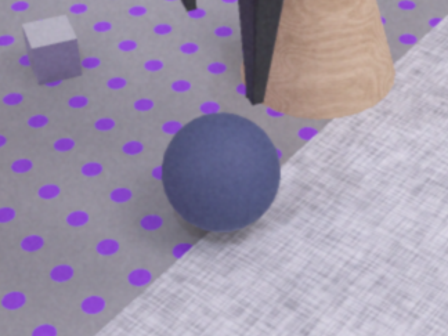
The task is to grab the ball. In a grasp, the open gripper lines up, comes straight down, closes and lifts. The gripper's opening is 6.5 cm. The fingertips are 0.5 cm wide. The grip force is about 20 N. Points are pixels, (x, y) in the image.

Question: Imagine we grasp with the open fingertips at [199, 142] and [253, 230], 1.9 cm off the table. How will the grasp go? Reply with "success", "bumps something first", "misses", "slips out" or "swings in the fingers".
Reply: success
